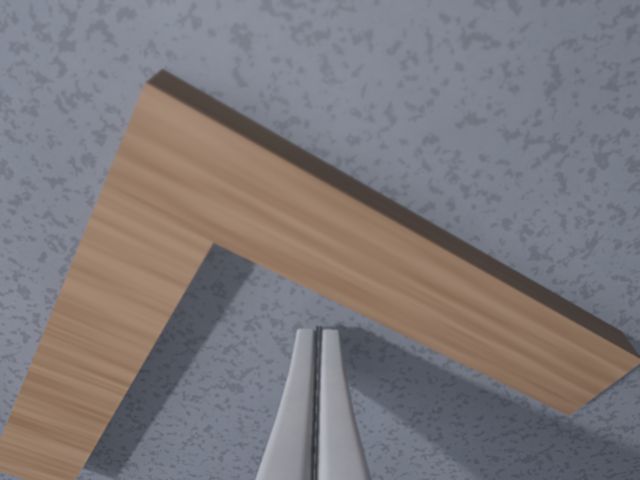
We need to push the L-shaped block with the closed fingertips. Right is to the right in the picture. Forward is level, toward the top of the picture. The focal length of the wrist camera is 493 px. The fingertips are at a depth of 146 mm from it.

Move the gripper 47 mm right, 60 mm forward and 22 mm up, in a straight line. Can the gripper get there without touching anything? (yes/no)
no
